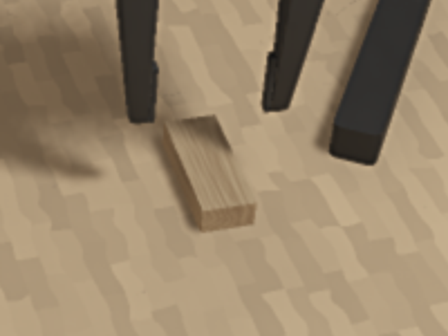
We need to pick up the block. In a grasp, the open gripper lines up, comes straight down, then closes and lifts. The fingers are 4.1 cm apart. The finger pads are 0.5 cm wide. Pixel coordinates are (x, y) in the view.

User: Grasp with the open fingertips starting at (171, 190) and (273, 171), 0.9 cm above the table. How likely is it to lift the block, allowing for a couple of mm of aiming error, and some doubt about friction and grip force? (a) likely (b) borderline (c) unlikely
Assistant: b
